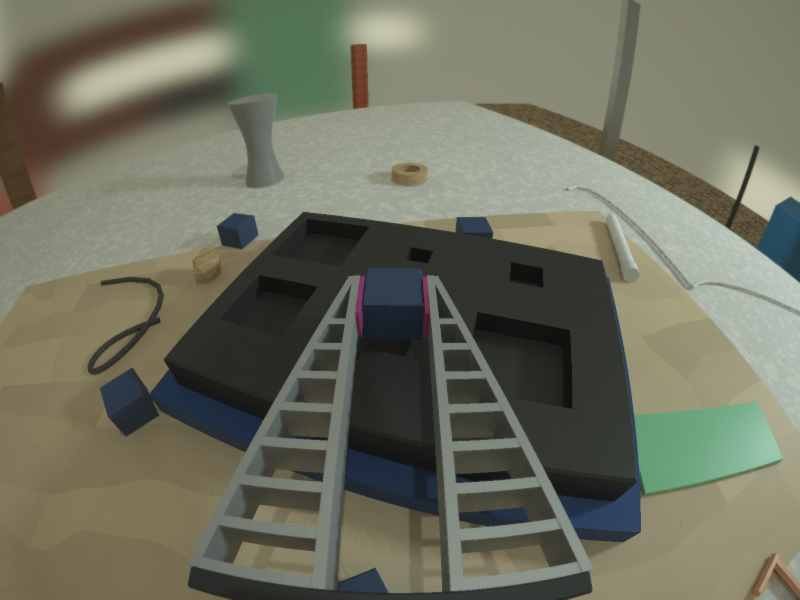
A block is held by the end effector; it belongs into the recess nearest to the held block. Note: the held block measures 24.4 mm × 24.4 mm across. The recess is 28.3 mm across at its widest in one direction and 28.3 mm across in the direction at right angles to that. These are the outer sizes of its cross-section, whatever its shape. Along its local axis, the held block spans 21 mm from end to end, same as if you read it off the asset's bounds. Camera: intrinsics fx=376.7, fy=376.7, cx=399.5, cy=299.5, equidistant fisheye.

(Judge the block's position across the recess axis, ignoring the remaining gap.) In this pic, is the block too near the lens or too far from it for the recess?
Too near
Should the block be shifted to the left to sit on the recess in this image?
Yes
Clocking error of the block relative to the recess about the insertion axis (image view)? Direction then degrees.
CCW 17 deg
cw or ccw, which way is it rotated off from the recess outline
ccw
